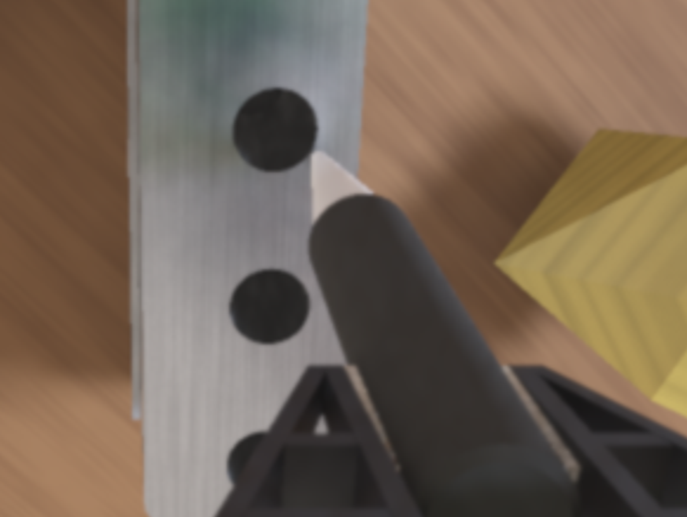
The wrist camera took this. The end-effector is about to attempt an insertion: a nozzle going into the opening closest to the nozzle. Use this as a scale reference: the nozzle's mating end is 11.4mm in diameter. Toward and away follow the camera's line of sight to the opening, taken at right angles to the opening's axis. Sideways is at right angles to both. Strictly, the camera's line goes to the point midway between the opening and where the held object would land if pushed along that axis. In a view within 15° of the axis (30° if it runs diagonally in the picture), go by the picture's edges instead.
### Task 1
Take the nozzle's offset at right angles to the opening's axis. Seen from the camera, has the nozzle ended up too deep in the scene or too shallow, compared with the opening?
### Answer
Too deep
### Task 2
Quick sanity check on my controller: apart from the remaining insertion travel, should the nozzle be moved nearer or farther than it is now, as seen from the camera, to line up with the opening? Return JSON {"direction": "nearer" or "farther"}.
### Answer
{"direction": "nearer"}
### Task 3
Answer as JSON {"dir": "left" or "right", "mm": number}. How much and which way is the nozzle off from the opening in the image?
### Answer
{"dir": "right", "mm": 3.9}
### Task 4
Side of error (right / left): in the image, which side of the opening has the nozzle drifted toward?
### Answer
Right
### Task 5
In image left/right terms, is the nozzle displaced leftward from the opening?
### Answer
No
